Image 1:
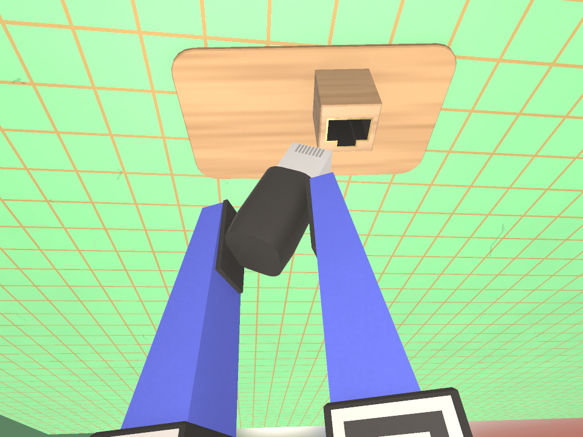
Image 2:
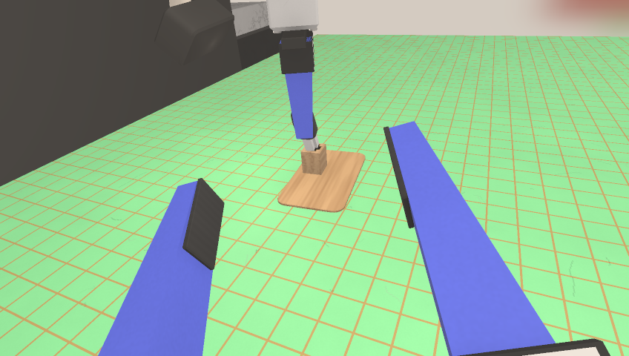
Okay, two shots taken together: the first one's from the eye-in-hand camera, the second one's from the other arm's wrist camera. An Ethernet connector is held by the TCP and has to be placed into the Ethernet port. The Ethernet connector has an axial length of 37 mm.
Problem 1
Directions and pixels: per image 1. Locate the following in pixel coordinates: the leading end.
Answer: [312, 155]
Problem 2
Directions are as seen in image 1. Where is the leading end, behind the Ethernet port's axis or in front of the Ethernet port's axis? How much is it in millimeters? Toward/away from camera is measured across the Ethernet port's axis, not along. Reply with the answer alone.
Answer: 0 mm
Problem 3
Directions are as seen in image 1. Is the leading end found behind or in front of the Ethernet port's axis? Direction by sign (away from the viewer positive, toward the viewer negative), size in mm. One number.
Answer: 0
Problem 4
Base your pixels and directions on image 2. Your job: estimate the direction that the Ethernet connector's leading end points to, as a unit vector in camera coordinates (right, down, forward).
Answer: [0.20, 0.54, 0.82]
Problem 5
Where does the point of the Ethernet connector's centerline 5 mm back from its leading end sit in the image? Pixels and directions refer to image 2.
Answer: [310, 141]
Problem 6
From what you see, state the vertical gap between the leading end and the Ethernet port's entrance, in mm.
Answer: 8
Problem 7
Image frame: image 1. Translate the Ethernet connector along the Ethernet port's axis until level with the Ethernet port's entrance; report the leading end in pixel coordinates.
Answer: [310, 138]
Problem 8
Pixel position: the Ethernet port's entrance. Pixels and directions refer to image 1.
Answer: [348, 130]
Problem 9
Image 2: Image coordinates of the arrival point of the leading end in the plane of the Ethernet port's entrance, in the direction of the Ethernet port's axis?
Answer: [312, 153]
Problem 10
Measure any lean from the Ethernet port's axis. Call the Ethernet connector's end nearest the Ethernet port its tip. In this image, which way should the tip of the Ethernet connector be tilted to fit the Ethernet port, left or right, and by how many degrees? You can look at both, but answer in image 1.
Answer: Left, 24 degrees
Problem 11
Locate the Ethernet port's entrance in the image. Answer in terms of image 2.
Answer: [313, 147]
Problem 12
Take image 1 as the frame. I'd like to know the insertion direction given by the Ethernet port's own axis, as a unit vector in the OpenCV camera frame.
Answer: [-0.04, -0.76, 0.65]
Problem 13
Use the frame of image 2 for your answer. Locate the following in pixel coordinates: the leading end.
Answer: [311, 145]
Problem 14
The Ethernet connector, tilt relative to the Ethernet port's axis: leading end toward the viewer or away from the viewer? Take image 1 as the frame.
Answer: Away
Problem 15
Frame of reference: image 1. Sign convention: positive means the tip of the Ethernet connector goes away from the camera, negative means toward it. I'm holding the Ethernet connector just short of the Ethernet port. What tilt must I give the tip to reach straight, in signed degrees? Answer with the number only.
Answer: -7
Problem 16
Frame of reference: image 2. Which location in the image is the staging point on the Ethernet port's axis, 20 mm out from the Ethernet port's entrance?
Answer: [311, 124]
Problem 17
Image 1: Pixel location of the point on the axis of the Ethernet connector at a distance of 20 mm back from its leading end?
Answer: [284, 202]
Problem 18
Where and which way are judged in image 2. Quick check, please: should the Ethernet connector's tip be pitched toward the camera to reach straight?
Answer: Yes
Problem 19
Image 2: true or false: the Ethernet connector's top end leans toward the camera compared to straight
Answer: true
